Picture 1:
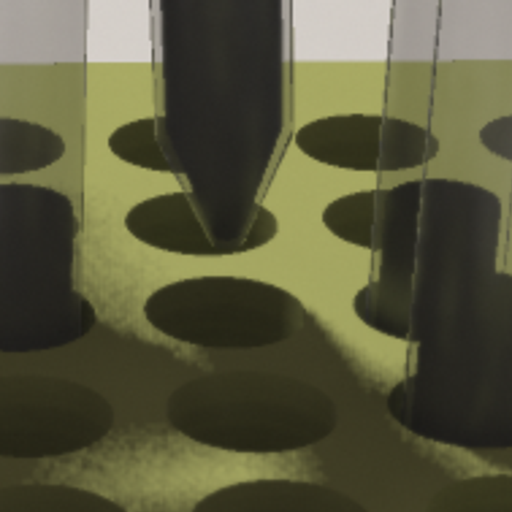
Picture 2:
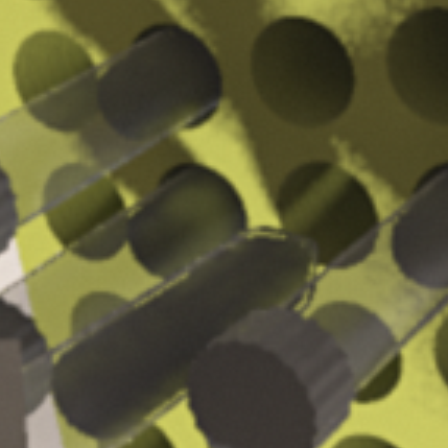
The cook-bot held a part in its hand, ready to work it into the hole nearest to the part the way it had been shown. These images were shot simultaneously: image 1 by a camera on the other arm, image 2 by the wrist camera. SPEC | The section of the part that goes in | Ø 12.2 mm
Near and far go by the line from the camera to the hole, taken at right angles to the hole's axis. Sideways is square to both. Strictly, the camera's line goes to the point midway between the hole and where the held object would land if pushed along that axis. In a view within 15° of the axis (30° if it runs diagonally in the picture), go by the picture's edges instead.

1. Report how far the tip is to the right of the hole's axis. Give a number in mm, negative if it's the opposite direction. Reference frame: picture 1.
-0.1

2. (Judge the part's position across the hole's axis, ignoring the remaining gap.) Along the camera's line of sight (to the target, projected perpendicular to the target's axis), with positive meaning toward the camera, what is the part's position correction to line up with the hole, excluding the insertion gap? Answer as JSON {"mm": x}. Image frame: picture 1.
{"mm": 2.3}

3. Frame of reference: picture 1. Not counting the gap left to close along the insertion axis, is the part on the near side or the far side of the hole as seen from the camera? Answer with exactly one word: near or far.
far

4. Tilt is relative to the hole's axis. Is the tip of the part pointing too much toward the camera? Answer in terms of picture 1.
No

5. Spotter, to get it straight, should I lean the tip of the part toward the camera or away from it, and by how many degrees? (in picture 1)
Toward the camera, 6°
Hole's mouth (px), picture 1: [225, 311]
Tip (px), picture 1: [227, 240]
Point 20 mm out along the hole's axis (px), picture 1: [235, 101]
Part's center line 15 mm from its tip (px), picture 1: [223, 90]
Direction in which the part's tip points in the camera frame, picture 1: [0.04, 0.76, 0.65]
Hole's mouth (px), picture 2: [327, 215]
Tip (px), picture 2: [307, 249]
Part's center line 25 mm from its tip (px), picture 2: [217, 309]
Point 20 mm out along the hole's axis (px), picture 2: [250, 275]
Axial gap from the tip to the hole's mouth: 5.9 mm
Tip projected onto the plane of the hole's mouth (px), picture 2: [328, 232]
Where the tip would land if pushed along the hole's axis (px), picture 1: [224, 300]
